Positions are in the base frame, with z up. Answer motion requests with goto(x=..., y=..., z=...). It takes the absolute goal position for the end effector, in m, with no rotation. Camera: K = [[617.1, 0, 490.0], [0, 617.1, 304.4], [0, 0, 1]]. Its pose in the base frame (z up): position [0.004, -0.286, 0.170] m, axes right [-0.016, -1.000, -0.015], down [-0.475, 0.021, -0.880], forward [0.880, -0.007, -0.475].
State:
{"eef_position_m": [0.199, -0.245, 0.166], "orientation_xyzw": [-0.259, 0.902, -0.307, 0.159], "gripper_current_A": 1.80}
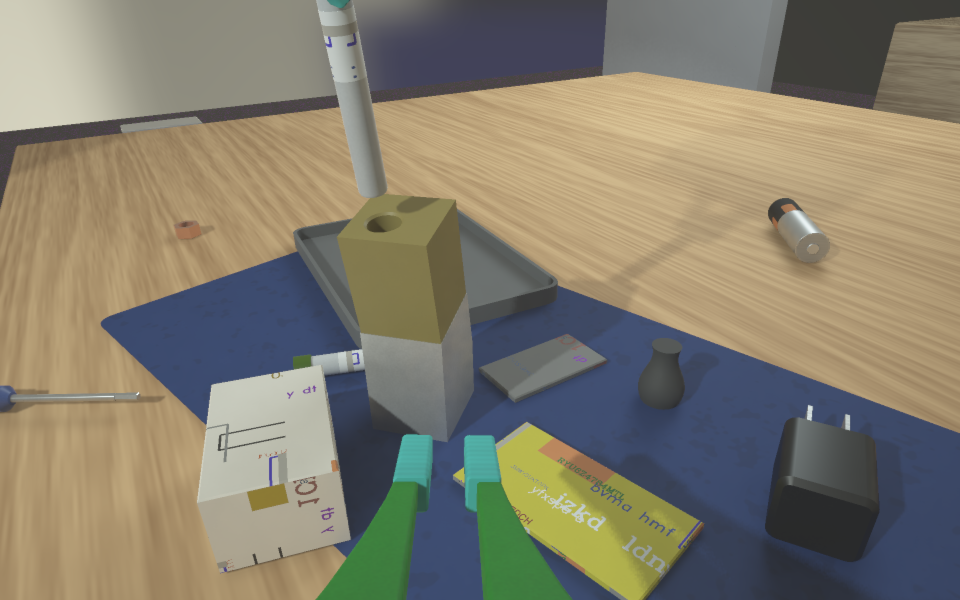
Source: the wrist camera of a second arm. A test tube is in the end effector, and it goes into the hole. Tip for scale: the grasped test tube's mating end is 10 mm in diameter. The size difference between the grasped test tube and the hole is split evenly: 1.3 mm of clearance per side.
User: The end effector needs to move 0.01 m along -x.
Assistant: goto(x=0.189, y=-0.245, z=0.166)
